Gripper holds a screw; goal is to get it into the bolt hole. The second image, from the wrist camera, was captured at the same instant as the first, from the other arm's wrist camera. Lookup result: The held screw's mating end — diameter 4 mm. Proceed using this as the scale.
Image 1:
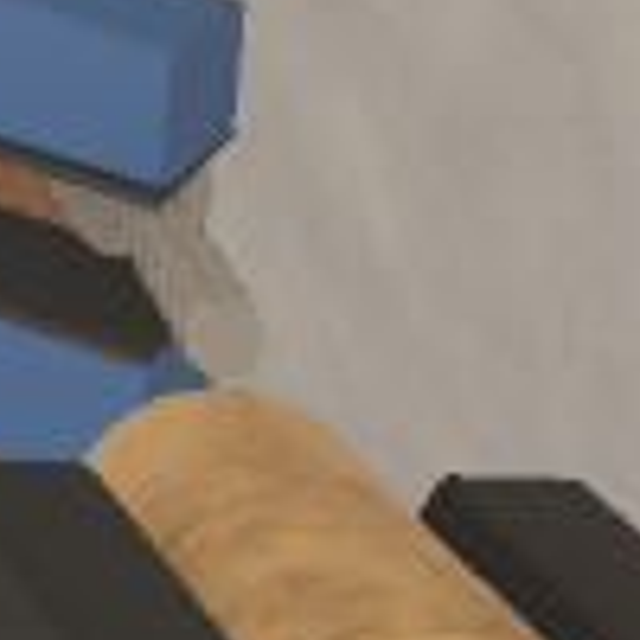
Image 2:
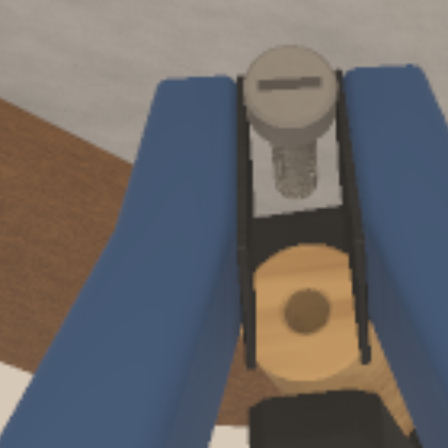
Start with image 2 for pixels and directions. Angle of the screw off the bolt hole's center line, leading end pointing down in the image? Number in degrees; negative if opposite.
0
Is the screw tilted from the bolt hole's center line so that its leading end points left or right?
Left
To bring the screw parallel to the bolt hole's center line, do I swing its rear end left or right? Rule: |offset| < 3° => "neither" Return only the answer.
Left
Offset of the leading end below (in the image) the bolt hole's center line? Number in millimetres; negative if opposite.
-5.6
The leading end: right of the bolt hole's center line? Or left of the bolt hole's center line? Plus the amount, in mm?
Right, 3.5 mm
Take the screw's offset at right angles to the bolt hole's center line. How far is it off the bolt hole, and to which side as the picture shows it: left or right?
3.5 mm to the right
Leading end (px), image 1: [226, 341]
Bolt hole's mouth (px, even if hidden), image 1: [218, 550]
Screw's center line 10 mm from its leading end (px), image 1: [166, 238]
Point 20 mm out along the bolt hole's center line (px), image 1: [89, 397]
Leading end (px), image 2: [296, 181]
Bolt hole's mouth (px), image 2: [305, 309]
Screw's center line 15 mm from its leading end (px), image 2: [291, 105]
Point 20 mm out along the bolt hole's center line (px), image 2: [253, 233]
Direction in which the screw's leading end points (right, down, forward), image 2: [0.10, 0.56, 0.83]
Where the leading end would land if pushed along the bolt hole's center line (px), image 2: [337, 250]
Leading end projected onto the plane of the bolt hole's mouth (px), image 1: [352, 468]
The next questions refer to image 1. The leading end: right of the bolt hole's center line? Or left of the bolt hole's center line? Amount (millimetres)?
Right, 5.7 mm
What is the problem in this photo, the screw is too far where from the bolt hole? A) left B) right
B
